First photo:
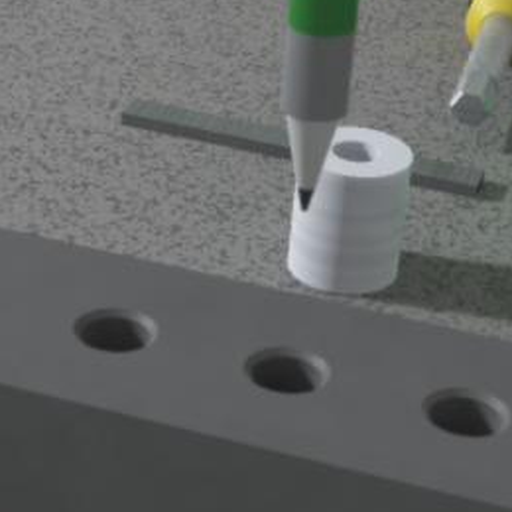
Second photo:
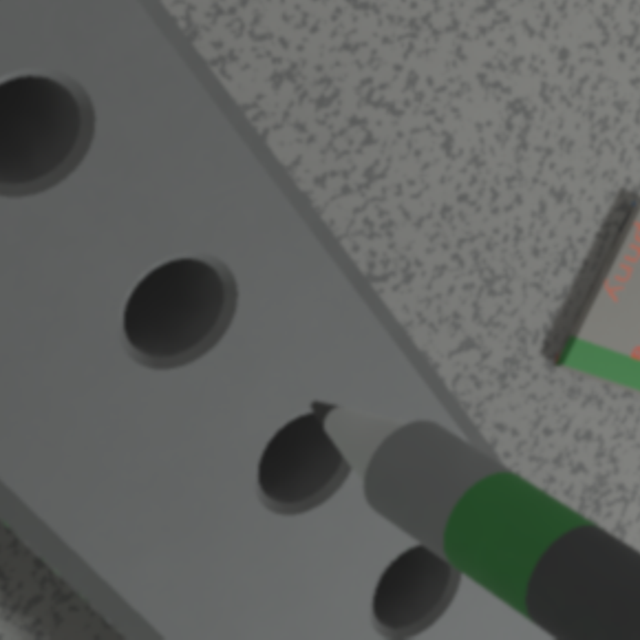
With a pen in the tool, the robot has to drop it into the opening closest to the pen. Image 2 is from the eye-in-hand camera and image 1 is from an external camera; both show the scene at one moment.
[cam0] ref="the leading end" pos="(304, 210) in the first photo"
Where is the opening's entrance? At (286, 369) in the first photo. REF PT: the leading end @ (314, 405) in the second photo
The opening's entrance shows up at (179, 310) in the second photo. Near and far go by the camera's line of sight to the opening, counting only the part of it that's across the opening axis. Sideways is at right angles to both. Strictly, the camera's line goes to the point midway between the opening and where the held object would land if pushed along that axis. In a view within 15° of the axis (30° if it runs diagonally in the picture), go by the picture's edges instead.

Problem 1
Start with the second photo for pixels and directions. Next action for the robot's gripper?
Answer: It's lined up and straight, so guide it straight in.

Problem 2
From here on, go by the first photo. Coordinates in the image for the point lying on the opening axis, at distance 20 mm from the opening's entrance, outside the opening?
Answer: (301, 225)

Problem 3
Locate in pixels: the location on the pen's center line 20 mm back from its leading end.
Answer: (319, 49)

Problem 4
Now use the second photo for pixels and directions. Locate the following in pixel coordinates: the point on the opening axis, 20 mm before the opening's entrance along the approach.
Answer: (303, 394)

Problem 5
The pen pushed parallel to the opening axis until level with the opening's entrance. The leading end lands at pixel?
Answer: (177, 312)

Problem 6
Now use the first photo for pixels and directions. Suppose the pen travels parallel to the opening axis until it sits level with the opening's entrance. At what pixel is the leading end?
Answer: (287, 369)
